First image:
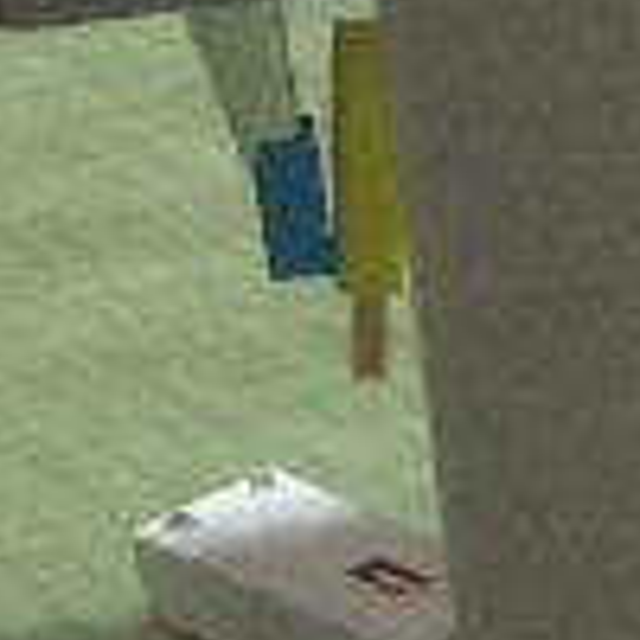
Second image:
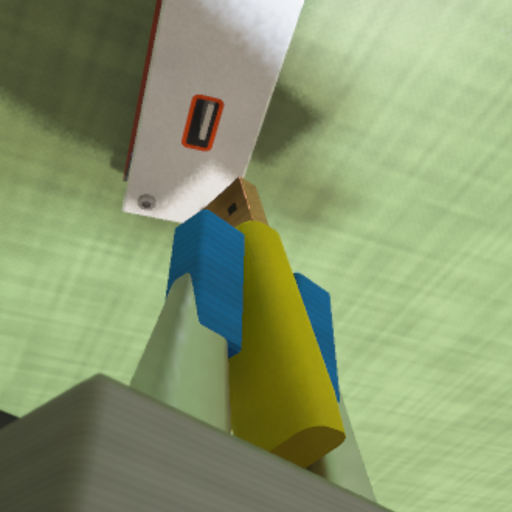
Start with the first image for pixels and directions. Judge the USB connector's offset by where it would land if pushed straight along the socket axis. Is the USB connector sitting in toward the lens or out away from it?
out
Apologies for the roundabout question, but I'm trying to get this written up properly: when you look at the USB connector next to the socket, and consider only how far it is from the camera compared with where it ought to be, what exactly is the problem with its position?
It's too far from the camera
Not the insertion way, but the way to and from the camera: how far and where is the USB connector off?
6 mm too far from the camera
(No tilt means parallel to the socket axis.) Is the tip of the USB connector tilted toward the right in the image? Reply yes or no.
no
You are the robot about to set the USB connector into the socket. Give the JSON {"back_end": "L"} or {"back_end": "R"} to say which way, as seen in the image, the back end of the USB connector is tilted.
{"back_end": "R"}
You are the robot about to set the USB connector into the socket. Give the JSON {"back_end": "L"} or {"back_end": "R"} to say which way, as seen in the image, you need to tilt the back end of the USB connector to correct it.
{"back_end": "L"}
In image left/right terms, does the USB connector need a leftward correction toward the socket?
Yes
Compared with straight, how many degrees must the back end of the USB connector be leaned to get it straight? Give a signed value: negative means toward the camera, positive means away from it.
-8°
